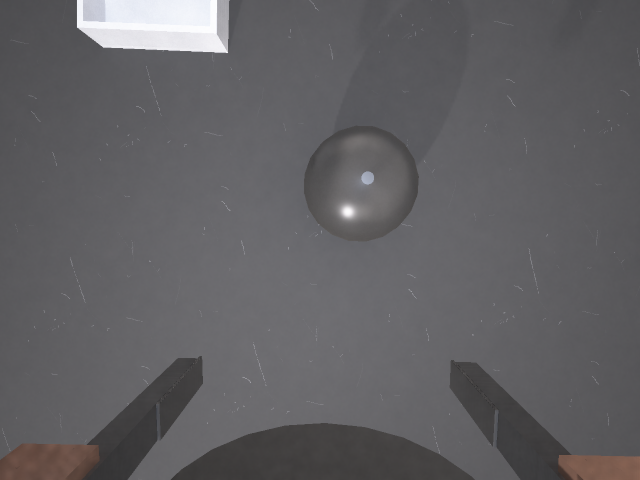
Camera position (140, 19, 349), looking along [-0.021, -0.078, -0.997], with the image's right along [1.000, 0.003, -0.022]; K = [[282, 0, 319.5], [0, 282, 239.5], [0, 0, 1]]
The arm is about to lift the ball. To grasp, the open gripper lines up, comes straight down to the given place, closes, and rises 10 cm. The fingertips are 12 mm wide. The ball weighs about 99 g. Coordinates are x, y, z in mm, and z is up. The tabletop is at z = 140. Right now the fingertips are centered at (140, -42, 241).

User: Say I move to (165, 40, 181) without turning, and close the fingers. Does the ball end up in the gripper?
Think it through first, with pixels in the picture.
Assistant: Open fingertips: (283, 181) and (453, 181)
Their height above the table: 41 mm
Way in: clear.
The fingers overlap it by 27 mm from their tips.
Width at the pads: 65 mm
Once gripped, the pads press on it about 10° from head-on.
Weight: about 99 g
Center of mass: (359, 185), 2 mm horizontally from the middle of where it's gripped
The pads can hold that.
Answer: Yes

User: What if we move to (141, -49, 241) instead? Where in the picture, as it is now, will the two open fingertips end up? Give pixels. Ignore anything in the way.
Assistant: (205, 384) and (452, 388)

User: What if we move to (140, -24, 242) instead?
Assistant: (199, 327) and (453, 330)
